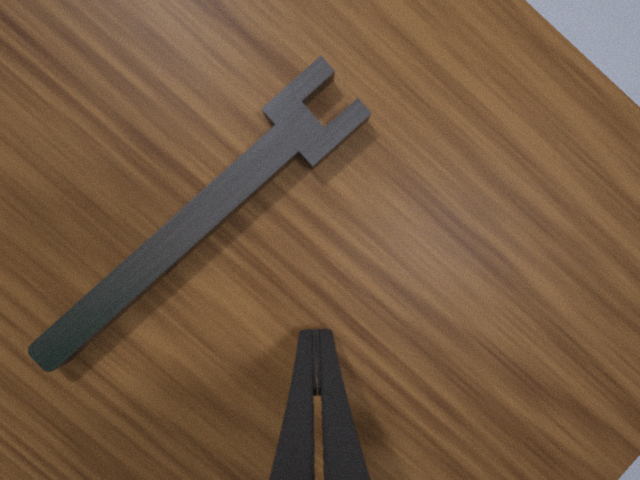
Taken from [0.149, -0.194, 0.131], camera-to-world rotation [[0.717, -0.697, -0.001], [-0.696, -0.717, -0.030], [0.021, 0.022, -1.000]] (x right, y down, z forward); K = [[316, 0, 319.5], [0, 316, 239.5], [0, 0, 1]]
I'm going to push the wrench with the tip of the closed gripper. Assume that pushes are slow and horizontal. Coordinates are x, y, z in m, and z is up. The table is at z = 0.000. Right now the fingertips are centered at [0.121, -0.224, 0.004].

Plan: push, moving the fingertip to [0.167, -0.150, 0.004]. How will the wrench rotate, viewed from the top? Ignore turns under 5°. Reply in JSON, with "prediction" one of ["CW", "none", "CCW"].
{"prediction": "CCW"}

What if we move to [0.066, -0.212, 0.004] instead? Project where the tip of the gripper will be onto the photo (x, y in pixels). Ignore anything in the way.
[196, 406]
